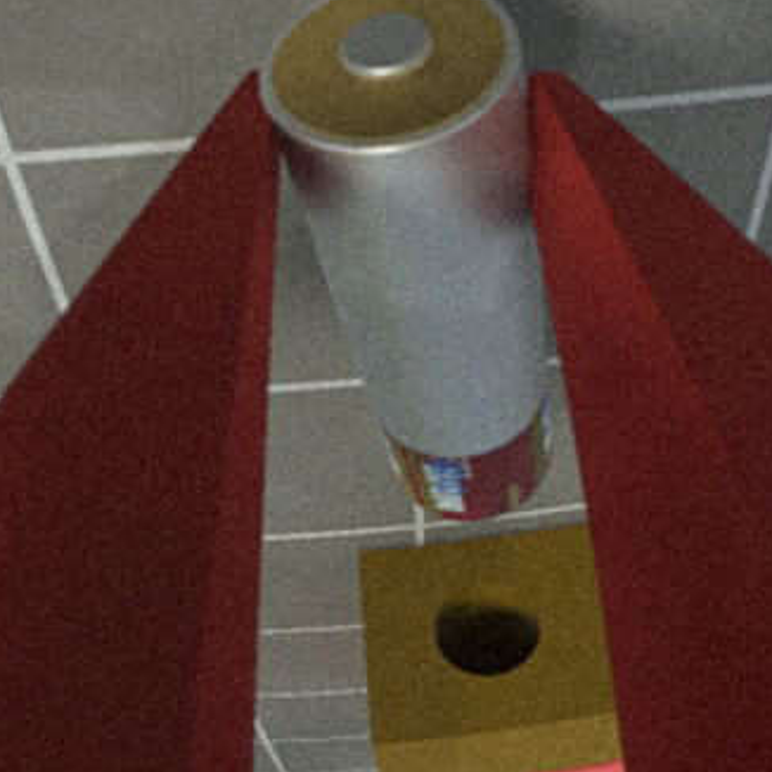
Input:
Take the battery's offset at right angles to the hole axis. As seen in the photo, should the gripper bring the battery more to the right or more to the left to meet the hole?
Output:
It should bring it more to the right.
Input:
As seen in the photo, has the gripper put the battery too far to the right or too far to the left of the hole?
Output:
It has put it too far to the left.
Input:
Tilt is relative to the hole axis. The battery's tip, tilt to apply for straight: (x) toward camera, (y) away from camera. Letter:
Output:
x
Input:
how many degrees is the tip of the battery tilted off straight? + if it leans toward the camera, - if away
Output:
-6°
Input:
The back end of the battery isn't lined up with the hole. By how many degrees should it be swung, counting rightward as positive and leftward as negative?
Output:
+5°
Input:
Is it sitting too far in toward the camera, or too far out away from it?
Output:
Too far in toward the camera
